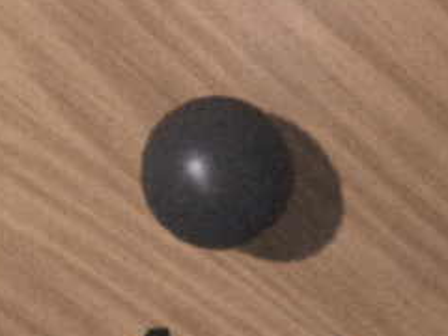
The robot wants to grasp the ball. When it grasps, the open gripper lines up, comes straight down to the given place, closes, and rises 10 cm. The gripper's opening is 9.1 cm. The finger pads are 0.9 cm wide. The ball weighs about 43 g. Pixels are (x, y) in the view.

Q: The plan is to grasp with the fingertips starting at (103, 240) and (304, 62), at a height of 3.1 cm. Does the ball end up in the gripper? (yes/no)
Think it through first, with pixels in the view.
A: Way in: clear.
The fingers overlap it by 2.0 cm from their tips.
Width at the pads: 4.8 cm
Once gripped, the pads press on it about 15° from head-on.
Weight: about 43 g
Center of mass: (218, 174), 0.9 cm horizontally from the middle of where it's gripped
The pads can hold that.
Answer: yes
